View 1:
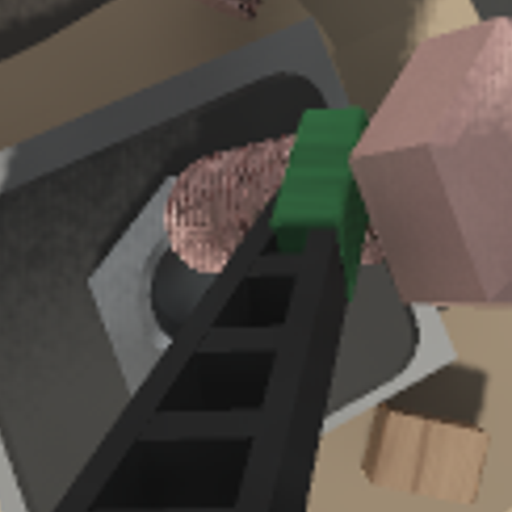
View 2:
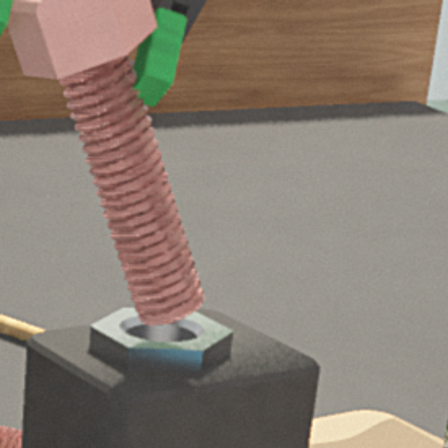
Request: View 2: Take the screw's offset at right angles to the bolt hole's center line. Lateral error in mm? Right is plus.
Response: 2.3 mm
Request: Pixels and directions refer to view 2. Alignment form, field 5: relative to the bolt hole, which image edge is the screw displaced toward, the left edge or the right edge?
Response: Right edge
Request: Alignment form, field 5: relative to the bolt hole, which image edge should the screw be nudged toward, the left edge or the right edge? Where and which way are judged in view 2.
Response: Left edge
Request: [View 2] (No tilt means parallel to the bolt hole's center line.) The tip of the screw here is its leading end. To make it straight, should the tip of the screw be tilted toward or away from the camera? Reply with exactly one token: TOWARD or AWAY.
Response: TOWARD
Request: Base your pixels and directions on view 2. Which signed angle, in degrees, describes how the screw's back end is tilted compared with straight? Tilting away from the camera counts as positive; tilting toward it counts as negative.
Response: -7°
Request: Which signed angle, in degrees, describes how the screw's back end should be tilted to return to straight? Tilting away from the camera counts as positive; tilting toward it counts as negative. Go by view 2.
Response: +7°
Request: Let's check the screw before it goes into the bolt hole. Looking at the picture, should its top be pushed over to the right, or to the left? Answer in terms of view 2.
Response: Right
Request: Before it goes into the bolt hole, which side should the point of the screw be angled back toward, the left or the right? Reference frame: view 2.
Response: It should be angled back toward the left.
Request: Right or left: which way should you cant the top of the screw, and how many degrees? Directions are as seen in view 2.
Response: Right, 21 degrees
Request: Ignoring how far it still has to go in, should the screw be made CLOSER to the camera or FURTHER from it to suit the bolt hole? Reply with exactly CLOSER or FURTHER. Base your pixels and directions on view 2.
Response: FURTHER
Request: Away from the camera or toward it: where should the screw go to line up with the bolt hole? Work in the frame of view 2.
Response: Away from it
